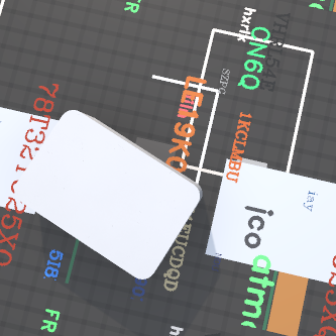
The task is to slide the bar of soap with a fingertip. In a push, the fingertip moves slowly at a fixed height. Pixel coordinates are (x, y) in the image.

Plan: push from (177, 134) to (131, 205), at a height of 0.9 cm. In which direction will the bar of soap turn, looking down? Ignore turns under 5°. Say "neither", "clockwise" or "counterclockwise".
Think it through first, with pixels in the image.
In the image, it goes mostly down.
The center of mass is at (113, 191).
The push's line passes right of the center of mass.
Pushing down, right of the center of mass, turns it clockwise.
Answer: clockwise
